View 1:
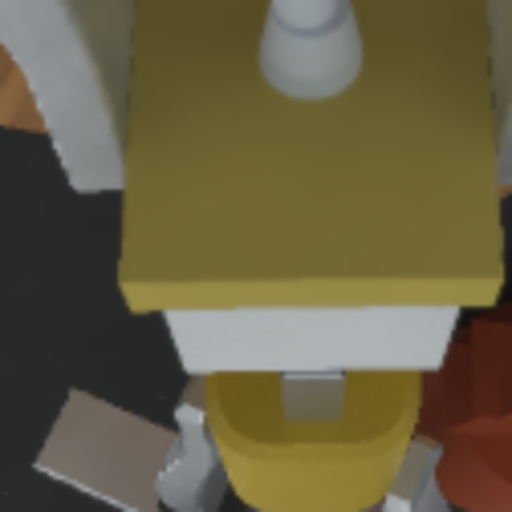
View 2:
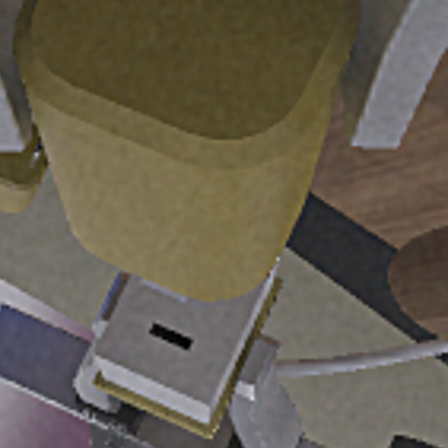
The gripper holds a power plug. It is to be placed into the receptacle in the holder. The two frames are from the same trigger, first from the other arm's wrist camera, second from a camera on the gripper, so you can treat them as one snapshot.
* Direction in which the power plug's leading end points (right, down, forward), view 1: [0.08, -0.18, -0.98]
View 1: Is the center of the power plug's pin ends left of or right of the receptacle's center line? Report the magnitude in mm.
0.0 mm
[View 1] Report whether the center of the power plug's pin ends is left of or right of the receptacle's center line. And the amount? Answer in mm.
0.0 mm
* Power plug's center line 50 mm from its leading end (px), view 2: (187, 60)
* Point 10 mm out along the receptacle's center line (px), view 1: (311, 250)
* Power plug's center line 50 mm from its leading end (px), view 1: (312, 424)
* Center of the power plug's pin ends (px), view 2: (187, 245)
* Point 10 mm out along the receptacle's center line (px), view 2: (188, 282)
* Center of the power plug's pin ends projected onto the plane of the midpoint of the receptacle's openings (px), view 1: (311, 206)
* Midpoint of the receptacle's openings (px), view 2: (188, 300)
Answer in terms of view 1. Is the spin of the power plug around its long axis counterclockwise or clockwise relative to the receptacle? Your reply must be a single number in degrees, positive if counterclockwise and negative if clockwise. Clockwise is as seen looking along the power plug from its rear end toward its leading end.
0
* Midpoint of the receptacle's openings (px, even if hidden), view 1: (311, 206)
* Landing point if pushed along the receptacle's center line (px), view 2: (188, 300)
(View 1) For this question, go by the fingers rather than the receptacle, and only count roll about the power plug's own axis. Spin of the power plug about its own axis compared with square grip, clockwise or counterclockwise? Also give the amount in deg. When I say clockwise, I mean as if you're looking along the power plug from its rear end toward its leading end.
Clockwise, 26°
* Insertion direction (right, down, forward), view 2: [-0.10, 0.17, 0.98]
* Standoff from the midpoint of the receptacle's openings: 26.7 mm
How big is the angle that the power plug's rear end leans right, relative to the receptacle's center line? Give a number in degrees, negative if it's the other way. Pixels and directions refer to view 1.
0
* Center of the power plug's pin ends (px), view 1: (312, 310)
